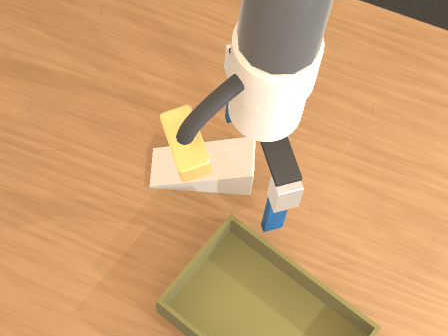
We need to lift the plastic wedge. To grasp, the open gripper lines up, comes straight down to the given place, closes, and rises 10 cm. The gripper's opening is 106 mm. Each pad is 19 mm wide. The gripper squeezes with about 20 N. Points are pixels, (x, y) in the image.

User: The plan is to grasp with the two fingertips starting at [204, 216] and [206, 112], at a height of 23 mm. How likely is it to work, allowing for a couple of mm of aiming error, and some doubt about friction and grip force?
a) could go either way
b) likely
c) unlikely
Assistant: b
